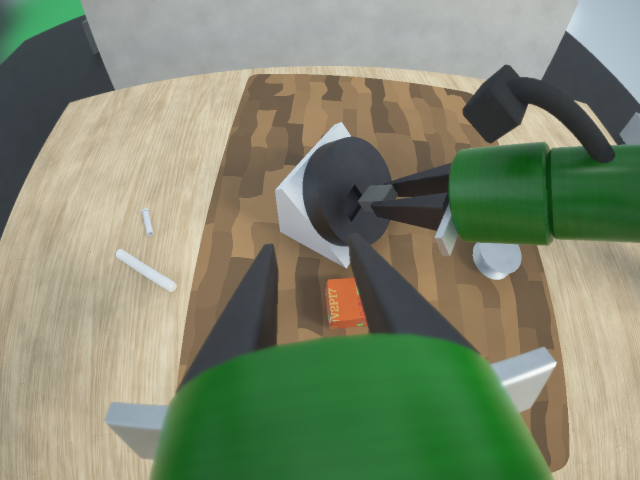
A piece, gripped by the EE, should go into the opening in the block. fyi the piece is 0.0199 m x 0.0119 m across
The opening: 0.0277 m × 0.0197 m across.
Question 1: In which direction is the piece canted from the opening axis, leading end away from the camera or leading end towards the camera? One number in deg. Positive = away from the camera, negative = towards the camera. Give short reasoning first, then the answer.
If it were straight, the piece would be seen about 49° from end-on
It's seen about 45° from end-on
Its rear end leans 49 - 45 = 4° towards the camera, so its leading end points away from the camera
Final answer: 4
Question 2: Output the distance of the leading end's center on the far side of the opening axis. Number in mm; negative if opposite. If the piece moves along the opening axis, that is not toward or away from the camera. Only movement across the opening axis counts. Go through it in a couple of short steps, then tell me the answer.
Leading end at [366, 198], opening at [353, 202]
Gap along the axis ≈ 9.4 mm
Pushed straight in, it lands at [358, 199]
Its miss has a component of 5.4 px away from the camera
Scale that way ≈ 0.77 px/mm
Offset = 5.4 / 0.77 = 7.0 mm
Final answer: 7.0
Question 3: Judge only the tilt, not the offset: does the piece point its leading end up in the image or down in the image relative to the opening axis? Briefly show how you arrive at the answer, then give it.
Leading end at [366, 198]
20 mm back along its center line: [383, 198]
If it were straight, that would be at [384, 196]
The difference has a component of 1.6 px down in the image
At about 1.23 px/mm, that's 1.6 / 1.23 = 1.3 mm
Its rear end leans asin(1.3 / 20) = 4° that way, so its leading end points up in the image
Final answer: up
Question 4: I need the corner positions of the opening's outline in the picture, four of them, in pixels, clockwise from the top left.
[354, 184], [365, 200], [351, 222], [339, 205]
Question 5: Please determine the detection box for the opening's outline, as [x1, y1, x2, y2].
[339, 184, 365, 222]
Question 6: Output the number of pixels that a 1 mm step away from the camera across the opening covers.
0.8
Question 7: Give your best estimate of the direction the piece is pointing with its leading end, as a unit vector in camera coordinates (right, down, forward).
[-0.60, -0.08, 0.79]
